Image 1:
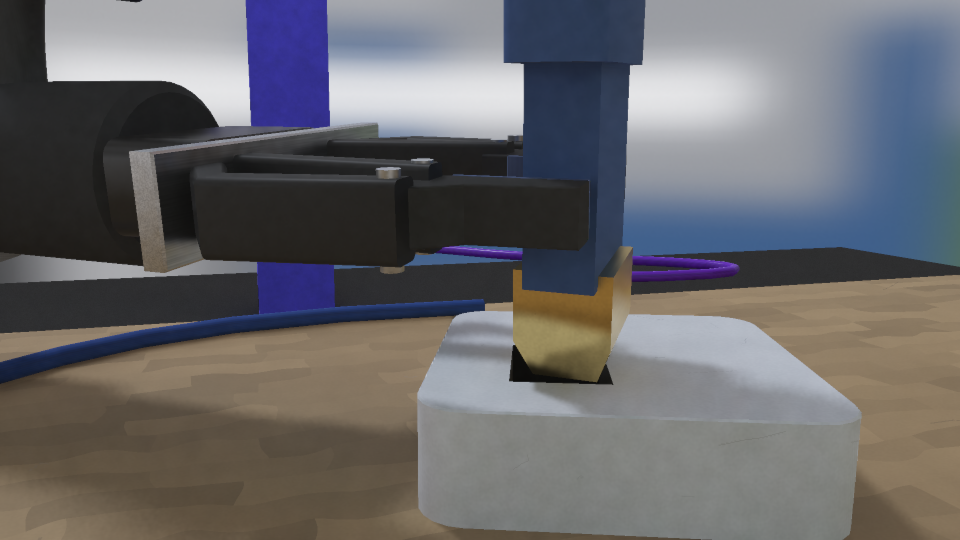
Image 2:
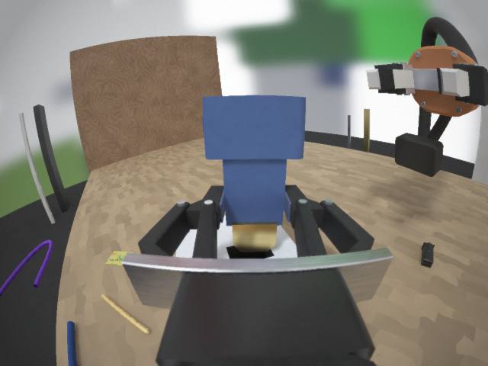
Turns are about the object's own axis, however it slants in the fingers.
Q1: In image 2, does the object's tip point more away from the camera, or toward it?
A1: Away
